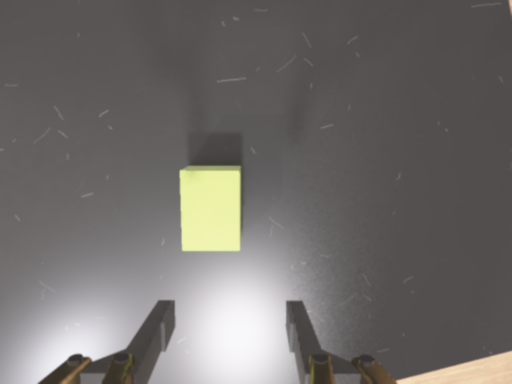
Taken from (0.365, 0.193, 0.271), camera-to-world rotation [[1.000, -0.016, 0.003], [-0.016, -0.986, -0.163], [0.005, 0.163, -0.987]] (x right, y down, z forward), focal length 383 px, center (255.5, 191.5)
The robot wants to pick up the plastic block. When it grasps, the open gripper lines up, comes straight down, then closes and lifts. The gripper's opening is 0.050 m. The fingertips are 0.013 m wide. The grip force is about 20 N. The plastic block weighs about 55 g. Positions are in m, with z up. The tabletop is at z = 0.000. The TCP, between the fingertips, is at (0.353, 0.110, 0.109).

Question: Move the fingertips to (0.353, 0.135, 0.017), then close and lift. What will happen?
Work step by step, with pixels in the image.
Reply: Open fingertips: (201, 215) and (274, 215)
Their height above the table: 0.017 m
Way in: a finger hits the plastic block at (198, 229).
Answer: A finger hits the plastic block on the way in.

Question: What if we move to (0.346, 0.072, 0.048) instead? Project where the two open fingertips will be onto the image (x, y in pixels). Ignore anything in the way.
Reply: (187, 323) and (267, 323)

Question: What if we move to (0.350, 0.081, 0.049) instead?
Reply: (191, 311) and (272, 312)

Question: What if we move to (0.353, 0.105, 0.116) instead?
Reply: (172, 333) and (287, 333)

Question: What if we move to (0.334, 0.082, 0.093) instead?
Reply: (147, 351) and (246, 351)

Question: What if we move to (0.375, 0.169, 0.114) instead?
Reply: (219, 184) and (339, 185)

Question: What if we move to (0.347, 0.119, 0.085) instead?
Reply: (172, 275) and (270, 275)

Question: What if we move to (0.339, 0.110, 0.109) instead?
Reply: (144, 313) and (255, 314)

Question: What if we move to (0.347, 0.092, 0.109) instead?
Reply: (163, 350) and (272, 351)
